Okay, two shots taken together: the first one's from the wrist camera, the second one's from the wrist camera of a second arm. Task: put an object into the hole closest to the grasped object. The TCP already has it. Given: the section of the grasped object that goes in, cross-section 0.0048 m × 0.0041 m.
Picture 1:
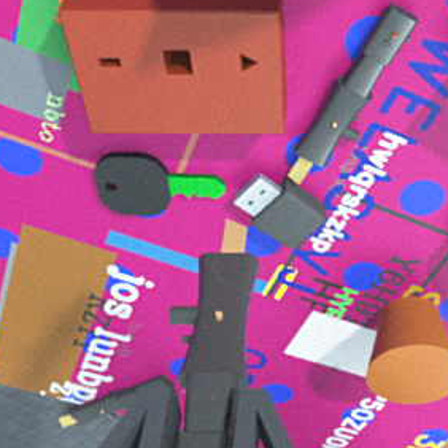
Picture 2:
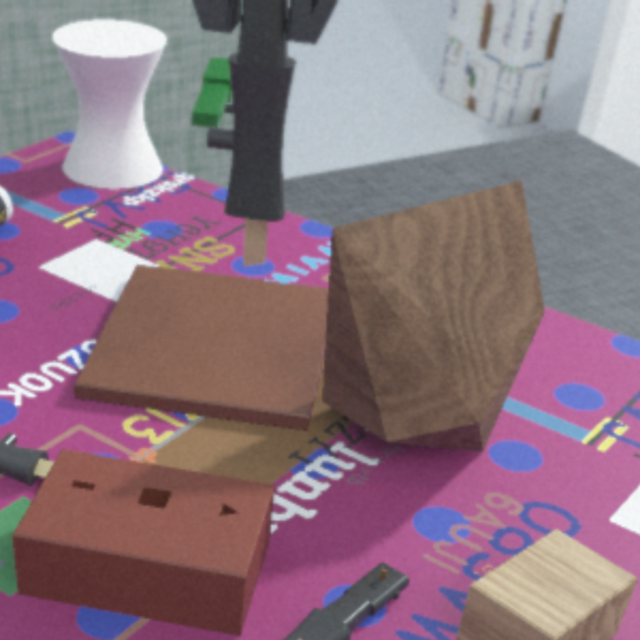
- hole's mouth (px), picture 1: (246, 62)
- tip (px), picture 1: (234, 226)
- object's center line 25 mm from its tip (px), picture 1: (221, 320)
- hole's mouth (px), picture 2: (227, 510)
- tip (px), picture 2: (252, 262)
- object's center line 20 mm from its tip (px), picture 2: (257, 164)
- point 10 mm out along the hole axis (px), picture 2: (229, 476)
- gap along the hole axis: 64.2 mm
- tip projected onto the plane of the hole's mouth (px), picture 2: (235, 513)
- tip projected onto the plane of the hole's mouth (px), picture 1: (254, 65)
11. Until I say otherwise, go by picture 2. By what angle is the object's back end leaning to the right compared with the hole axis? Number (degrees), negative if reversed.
-1
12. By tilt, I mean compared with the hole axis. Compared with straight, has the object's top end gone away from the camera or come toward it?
Toward
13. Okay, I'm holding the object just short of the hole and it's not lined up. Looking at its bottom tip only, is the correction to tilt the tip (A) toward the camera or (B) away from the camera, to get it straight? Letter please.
A
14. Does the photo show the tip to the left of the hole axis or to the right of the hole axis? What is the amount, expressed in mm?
right, 2.0 mm
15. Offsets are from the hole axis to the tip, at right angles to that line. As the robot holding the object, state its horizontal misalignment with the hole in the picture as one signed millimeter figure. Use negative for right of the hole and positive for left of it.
-2.0 mm
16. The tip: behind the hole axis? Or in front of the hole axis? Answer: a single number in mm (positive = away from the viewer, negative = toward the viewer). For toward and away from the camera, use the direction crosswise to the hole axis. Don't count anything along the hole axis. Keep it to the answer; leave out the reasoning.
-1.0
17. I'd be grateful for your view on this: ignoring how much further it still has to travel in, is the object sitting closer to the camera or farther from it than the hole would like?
closer
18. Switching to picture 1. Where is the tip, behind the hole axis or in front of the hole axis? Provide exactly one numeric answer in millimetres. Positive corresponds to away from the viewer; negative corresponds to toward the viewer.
+0.3
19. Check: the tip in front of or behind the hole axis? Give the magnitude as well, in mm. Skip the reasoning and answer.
behind, 0.3 mm
